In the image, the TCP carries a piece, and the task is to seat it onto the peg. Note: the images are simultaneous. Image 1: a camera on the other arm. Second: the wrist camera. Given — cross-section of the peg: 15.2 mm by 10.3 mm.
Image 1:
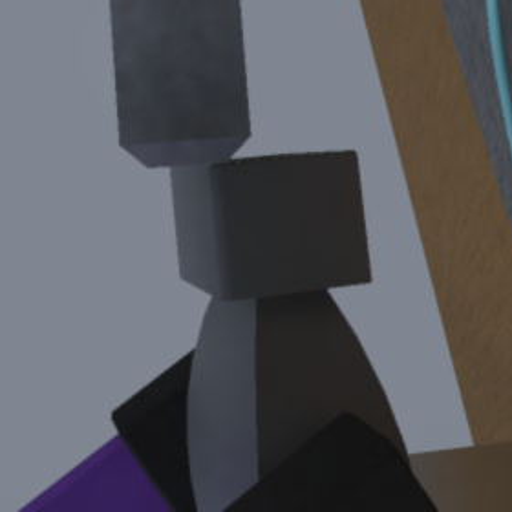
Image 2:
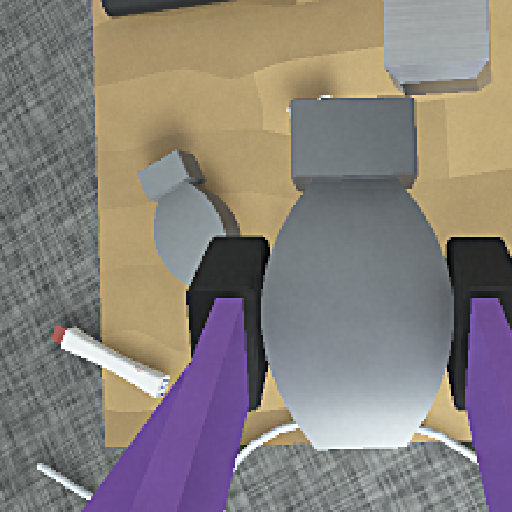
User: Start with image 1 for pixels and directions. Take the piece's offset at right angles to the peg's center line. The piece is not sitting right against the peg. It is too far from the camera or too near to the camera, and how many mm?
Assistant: Too far from the camera, by 15.3 mm.
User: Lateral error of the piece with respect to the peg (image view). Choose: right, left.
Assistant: Right
